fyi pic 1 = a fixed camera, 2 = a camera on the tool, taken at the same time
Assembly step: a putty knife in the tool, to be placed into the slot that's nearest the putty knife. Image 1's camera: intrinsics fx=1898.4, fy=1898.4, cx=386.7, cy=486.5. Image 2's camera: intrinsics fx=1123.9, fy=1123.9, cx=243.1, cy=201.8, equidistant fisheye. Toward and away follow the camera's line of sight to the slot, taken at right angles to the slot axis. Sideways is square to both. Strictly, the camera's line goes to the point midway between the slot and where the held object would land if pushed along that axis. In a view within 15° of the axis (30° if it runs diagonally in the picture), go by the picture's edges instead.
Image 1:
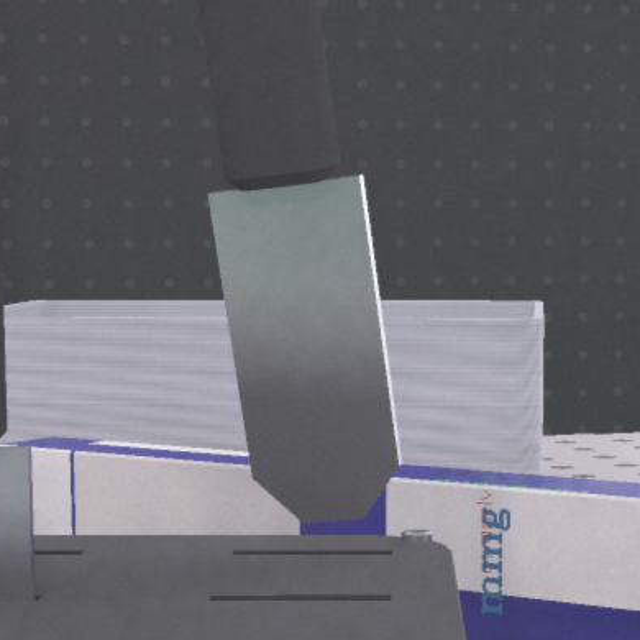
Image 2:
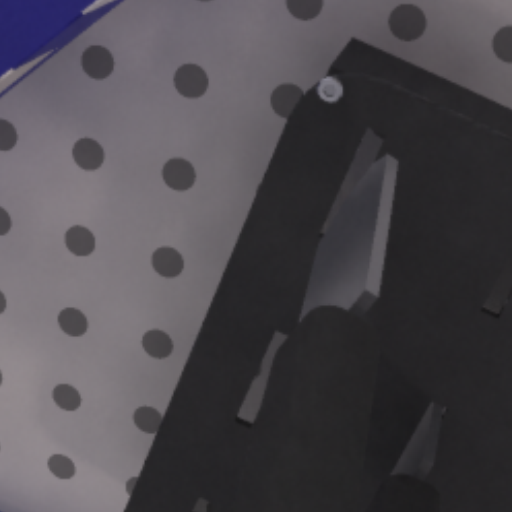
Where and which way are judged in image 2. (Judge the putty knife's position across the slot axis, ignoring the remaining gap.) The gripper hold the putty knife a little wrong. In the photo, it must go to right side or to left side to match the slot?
Left side
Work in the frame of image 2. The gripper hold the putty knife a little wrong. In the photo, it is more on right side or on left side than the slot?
Right side
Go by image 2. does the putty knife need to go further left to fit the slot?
yes
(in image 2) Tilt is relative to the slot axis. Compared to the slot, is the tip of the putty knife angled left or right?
Left.
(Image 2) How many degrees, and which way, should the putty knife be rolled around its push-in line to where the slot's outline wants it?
11° counterclockwise.
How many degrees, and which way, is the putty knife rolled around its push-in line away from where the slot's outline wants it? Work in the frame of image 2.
11° clockwise.
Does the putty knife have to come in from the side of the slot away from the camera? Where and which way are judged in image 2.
No
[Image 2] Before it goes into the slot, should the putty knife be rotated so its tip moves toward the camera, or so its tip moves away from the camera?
It should be rotated so its tip moves away from the camera.
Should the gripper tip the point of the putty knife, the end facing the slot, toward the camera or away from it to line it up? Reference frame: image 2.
Away from it
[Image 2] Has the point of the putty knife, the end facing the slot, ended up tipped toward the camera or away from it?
Toward the camera
